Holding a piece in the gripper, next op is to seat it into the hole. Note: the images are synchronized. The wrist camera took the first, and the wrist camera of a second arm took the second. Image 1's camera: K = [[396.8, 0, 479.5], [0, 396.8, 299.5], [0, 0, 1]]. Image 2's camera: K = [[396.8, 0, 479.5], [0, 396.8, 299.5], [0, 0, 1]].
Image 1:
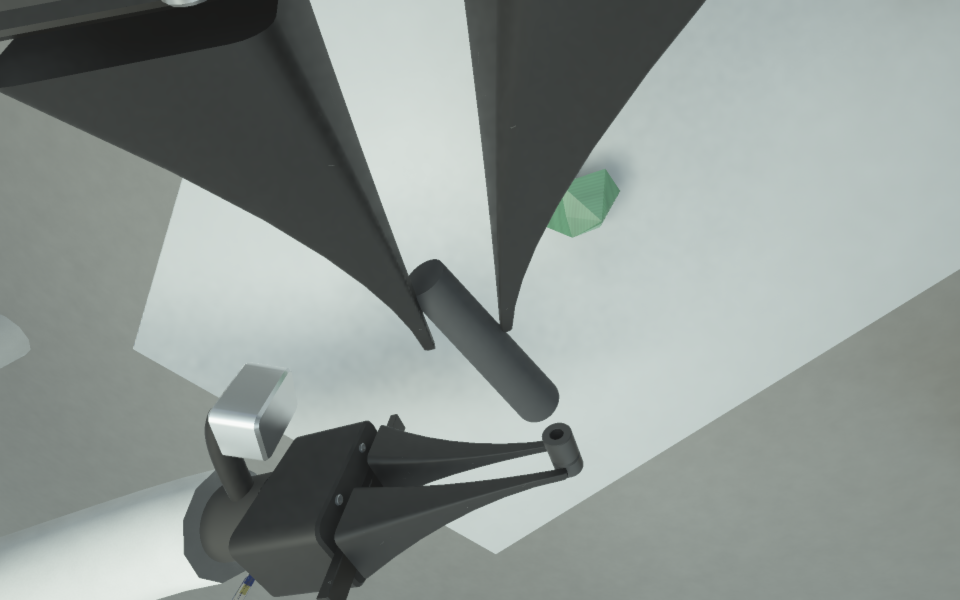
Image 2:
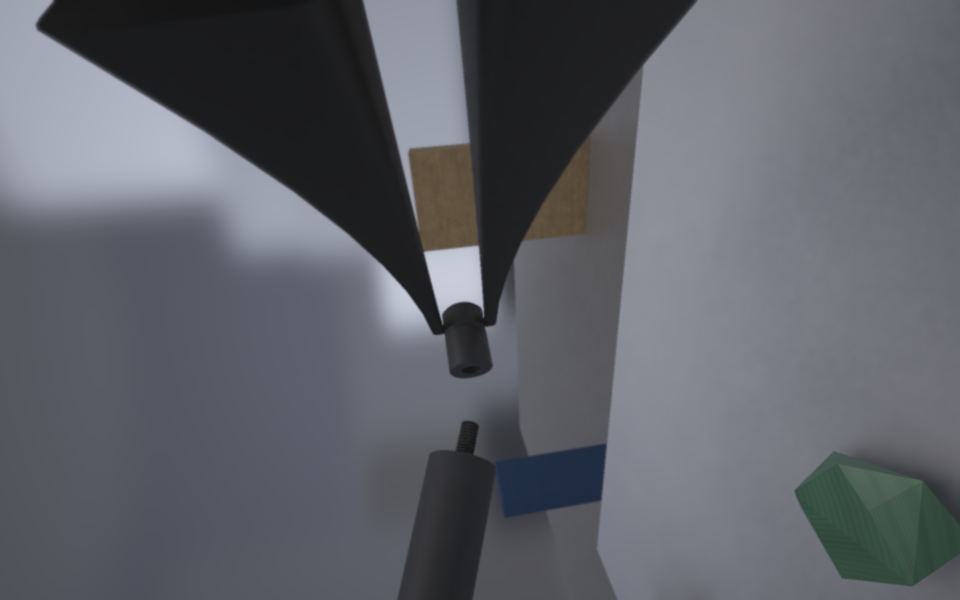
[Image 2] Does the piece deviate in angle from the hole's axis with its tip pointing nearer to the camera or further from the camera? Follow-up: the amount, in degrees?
Further, 8 deg
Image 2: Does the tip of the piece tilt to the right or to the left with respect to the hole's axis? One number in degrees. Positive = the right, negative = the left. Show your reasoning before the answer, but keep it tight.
Tip at (470, 424)
30 mm back along its center line: (449, 530)
If it were straight, that would be at (486, 531)
The difference has a component of 36.4 px to the left
At about 3.65 px/mm, that's 36.4 / 3.65 = 10.0 mm
Its tail end leans asin(10.0 / 30) = 19° that way, so its tip points to the right
Final answer: 19
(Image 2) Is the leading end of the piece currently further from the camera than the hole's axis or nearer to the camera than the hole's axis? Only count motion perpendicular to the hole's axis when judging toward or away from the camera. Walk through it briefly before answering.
Image 2: tip at (470, 424), hole at (471, 370)
Image 1: tip at (547, 411), hole at (556, 433)
Let g be the gap along the axis, d the offset away from image 2's camera, and s the offset to the right in image 2
s ≈ -3.1 mm
In image 2 it looks 16.6 mm out along the axis: 0.93 g + 0.36 d = 16.6
In image 1 it looks 0.1 mm across the axis (right is positive): 0.98 d + 0.22 s = 0.1
Solving: g = 17.5 mm, d = 0.8 mm
Final answer: Further
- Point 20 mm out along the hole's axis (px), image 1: (544, 403)
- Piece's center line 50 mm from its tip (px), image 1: (496, 356)
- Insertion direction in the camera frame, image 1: [0.36, 0.84, 0.40]
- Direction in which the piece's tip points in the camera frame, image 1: [0.50, 0.60, 0.63]
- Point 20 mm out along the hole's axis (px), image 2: (481, 429)
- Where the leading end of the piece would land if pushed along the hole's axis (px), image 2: (462, 372)
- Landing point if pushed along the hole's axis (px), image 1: (558, 438)
